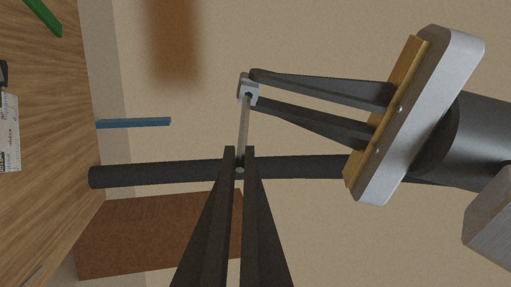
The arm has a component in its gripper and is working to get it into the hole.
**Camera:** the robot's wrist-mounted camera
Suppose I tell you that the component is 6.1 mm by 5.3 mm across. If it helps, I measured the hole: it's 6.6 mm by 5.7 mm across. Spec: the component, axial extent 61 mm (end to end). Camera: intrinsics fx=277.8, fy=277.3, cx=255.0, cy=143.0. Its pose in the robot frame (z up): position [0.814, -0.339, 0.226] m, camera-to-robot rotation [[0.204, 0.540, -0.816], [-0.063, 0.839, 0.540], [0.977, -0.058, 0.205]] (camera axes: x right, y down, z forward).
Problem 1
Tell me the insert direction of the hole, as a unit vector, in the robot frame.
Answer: [-0.98, 0.00, 0.20]

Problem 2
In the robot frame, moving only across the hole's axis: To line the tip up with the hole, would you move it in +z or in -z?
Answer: +z

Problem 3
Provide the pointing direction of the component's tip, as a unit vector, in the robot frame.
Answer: [-0.95, -0.23, 0.22]

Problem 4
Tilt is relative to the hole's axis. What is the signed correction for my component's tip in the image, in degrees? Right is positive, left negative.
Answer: -2°

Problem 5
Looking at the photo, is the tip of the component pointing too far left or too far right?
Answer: It's pointing too far right.

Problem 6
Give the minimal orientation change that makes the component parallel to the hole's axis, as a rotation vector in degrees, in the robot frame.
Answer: [-3, -2, -13]

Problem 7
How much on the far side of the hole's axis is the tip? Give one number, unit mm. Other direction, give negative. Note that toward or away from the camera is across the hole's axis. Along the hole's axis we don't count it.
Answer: -0.2

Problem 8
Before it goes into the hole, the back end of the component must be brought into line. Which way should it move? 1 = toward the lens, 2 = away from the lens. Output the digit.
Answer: 1

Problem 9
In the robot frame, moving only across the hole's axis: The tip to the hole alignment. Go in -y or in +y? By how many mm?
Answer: 0.2 mm +y

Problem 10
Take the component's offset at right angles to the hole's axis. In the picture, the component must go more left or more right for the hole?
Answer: More right

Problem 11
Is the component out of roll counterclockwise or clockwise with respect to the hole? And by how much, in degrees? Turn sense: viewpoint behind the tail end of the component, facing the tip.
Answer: Unclear from this view: probably between 8° clockwise and 21° counterclockwise. A closer look or another angle would help.
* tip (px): (246, 99)
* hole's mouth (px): (248, 95)
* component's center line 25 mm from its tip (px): (244, 123)
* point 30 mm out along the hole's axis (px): (247, 115)
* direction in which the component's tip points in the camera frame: [0.04, -0.72, 0.70]
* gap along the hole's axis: 6.1 mm
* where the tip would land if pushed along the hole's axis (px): (246, 95)
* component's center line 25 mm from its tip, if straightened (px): (245, 116)
